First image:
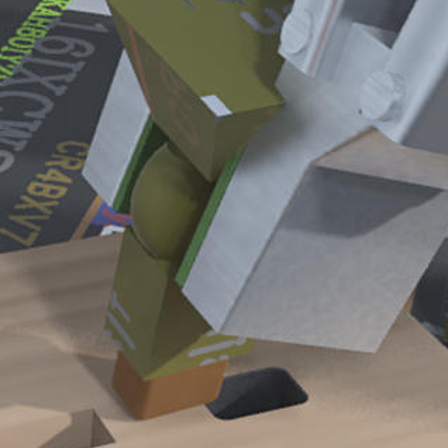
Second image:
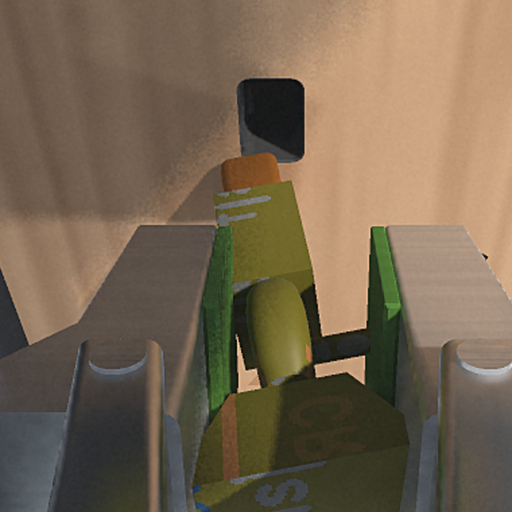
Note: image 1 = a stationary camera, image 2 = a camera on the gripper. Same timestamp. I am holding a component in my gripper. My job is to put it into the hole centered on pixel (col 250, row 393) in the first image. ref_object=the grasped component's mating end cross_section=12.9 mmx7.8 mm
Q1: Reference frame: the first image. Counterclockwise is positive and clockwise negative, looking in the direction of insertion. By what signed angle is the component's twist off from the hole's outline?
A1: +6°

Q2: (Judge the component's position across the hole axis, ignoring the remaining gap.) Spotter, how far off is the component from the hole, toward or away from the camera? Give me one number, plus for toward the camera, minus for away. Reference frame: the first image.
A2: +3.1 mm

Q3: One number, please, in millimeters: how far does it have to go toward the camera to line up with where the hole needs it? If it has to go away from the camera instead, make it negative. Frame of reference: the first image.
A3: -3.1 mm

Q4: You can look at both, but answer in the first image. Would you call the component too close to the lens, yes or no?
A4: Yes

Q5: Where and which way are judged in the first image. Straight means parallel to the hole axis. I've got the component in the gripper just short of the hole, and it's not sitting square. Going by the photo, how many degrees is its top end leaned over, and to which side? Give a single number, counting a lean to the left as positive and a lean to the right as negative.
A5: -7°

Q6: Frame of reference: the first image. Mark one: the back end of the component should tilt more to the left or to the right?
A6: left

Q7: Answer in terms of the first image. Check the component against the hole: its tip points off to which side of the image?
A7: Left

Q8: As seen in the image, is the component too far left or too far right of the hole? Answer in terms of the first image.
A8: Too far left

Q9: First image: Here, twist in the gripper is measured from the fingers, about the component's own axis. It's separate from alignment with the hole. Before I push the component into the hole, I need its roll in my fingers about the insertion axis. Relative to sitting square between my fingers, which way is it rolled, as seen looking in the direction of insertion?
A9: Counterclockwise

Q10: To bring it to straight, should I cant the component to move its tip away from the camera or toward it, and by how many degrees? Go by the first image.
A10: Tip toward the camera, 6°
